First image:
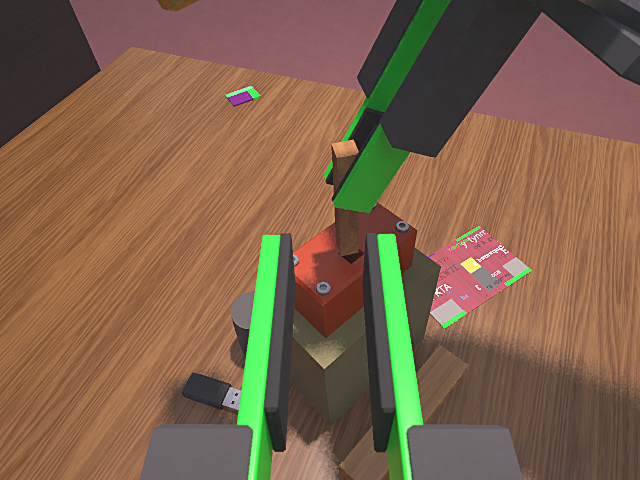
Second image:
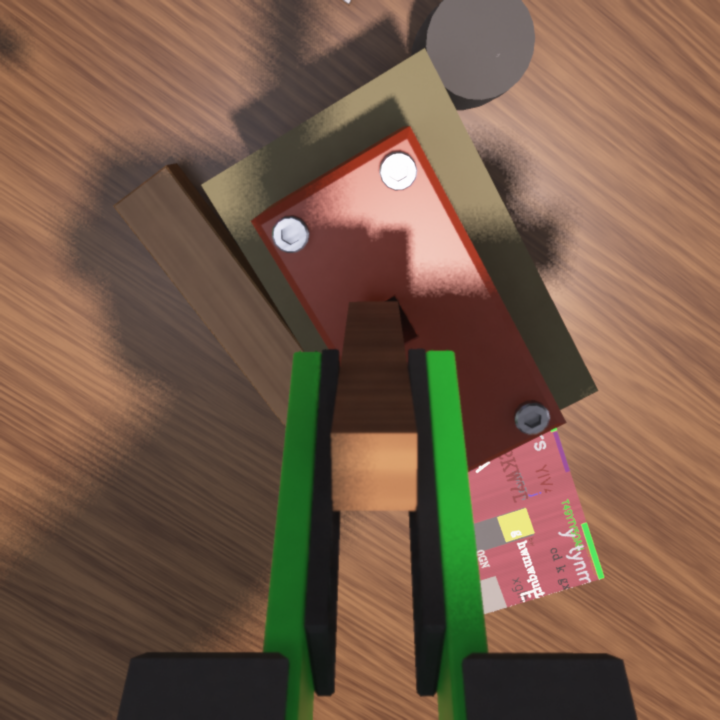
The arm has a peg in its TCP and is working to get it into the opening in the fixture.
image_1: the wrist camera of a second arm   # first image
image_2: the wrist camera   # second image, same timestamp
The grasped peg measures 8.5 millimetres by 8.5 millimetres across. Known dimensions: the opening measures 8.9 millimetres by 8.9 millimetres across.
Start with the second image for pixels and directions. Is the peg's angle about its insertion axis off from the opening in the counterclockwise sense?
No.

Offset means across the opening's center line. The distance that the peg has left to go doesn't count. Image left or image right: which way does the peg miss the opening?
Image left

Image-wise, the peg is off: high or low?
High
